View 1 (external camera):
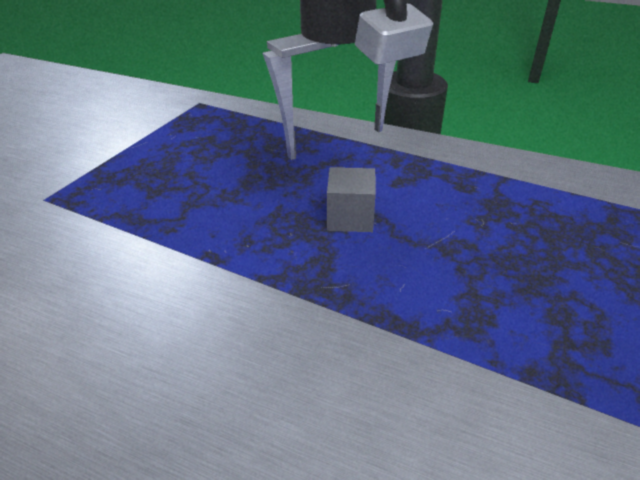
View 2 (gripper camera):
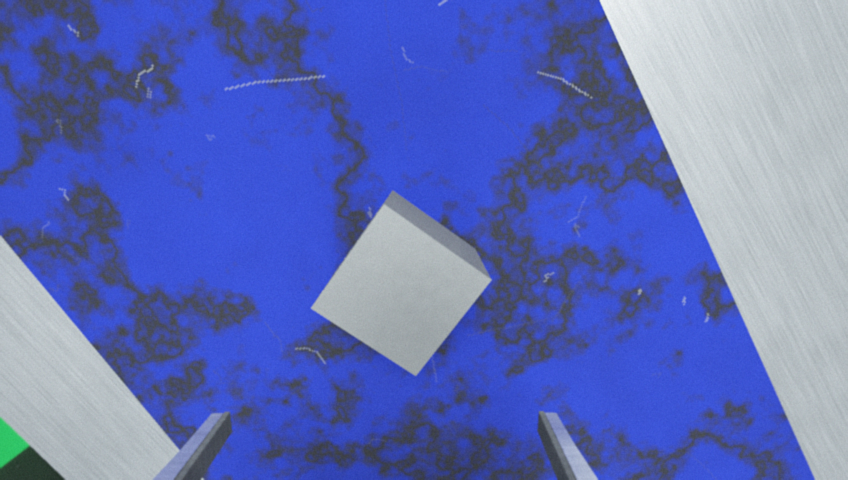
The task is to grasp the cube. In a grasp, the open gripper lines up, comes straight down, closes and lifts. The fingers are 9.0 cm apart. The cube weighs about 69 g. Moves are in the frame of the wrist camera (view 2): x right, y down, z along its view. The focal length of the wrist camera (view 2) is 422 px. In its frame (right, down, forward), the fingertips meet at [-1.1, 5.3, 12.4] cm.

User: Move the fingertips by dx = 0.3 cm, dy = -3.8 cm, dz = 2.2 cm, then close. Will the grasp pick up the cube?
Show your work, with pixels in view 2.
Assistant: Open fingertips: [270, 284] and [529, 284]
Their height above the table: 3.4 cm
Way in: clear.
The fingers overlap it by 0.9 cm from their tips.
Width at the pads: 5.3 cm
Once gripped, the pads press on it about 25° from head-on.
Weight: about 69 g
Center of mass: [403, 274], 0.0 cm horizontally from the middle of where it's gripped
The pads can hold that.
Answer: Yes

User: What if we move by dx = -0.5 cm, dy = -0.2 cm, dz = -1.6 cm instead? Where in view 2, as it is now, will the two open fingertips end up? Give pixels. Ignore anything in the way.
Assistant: [184, 439] and [535, 438]

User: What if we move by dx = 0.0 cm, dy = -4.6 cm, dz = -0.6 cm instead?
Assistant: [222, 265] and [543, 266]

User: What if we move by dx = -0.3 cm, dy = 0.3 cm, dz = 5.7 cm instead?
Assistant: [285, 369] and [495, 369]

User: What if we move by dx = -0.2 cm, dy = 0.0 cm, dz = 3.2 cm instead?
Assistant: [267, 383] and [509, 383]
